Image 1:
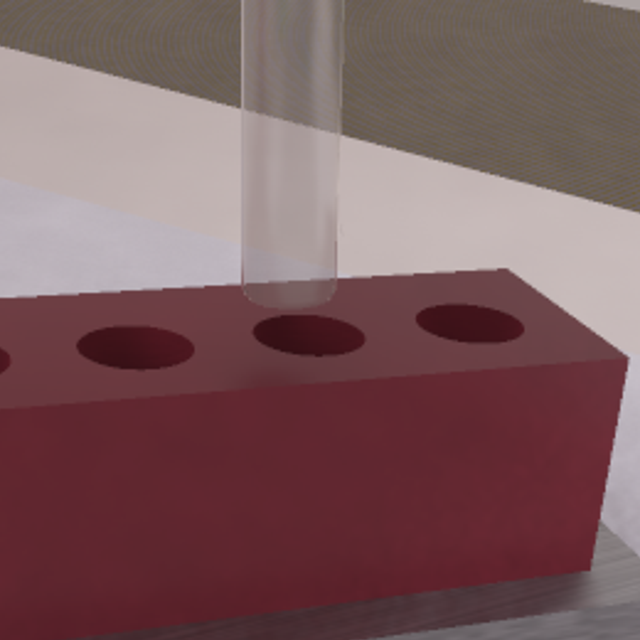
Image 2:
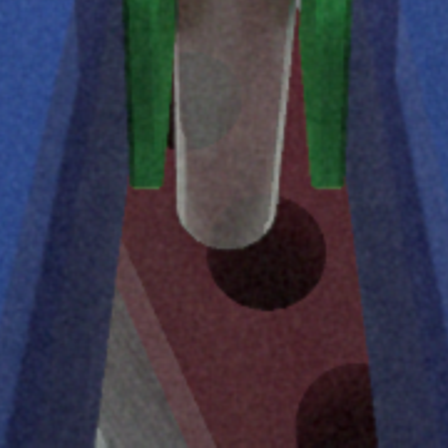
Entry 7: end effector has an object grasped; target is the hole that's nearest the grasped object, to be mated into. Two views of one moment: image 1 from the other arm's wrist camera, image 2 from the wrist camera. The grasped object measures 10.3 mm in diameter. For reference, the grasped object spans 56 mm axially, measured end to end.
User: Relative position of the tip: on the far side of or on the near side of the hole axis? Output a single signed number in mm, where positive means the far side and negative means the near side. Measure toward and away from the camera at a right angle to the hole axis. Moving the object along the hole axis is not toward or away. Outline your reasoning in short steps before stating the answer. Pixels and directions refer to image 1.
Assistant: Image 1: tip at (288, 295), hole at (309, 334)
Image 2: tip at (226, 207), hole at (266, 251)
Let g be the gap along the axis, d the offset away from image 1's camera, and s the offset to the right in image 1
s ≈ -2.6 mm
In image 1 it looks 4.1 mm out along the axis: 0.93 g + 0.36 d = 4.1
In image 2 it looks -4.3 mm across the axis (right is positive): 0.99 d + 0.13 s = -4.3
Solving: g = 6.0 mm, d = -4.0 mm
Answer: -4.0

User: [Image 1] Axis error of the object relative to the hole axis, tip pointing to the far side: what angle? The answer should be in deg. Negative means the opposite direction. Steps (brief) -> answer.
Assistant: Tip at (288, 295)
20 mm back along its center line: (291, 107)
If it were straight, that would be at (301, 109)
The difference has a component of 1.4 px to the far side
At about 2.33 px/mm, that's 1.4 / 2.33 = 0.6 mm
Its top leans asin(0.6 / 20) = 2° that way, so its tip points to the near side
Answer: -2

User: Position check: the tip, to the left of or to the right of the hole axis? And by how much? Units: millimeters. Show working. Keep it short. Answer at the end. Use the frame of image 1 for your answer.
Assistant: Tip at (288, 295), hole at (309, 334)
Gap along the axis ≈ 5.9 mm
Pushed straight in, it lands at (285, 346)
Its miss has a component of 22.9 px left
Scale that way ≈ 8.94 px/mm
Offset = 22.9 / 8.94 = 2.6 mm
Answer: Left, 2.6 mm

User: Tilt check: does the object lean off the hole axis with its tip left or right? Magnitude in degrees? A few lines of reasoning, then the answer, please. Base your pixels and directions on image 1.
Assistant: Tip at (288, 295)
20 mm back along its center line: (291, 107)
If it were straight, that would be at (301, 109)
The difference has a component of 10.3 px left
At about 9.73 px/mm, that's 10.3 / 9.73 = 1.1 mm
Its top leans asin(1.1 / 20) = 3° that way, so its tip points right
Answer: Right, 3°
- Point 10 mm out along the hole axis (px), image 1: (315, 249)
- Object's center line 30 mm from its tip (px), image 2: (233, 40)
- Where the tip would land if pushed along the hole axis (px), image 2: (226, 230)

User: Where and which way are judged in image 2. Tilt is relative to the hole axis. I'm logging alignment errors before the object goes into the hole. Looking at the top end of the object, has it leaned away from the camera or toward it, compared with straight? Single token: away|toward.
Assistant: away
